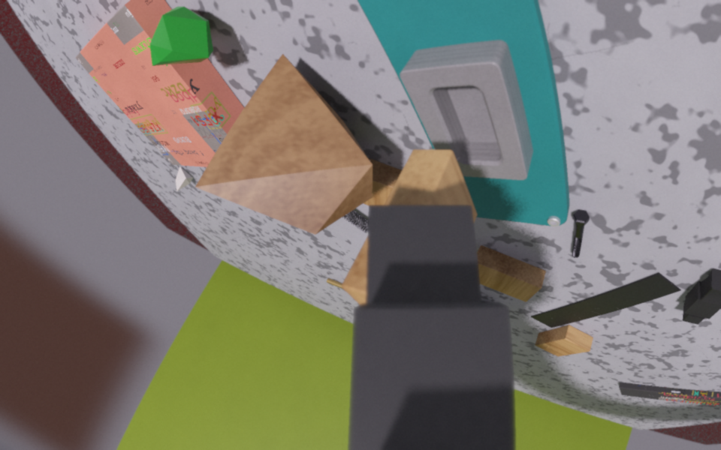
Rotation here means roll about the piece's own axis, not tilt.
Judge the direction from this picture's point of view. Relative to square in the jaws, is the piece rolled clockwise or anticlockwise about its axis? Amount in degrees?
26° anticlockwise
